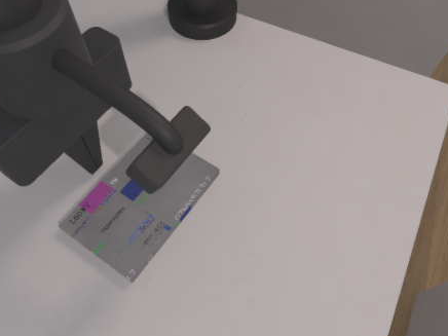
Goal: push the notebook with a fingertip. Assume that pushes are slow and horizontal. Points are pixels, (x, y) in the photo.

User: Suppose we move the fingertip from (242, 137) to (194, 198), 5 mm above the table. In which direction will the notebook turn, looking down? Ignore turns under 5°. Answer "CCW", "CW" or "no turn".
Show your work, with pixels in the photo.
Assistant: In the photo, it goes mostly down.
The center of mass is at (142, 199).
The push's line passes right of the center of mass.
Pushing down, right of the center of mass, turns it clockwise.
Answer: CW
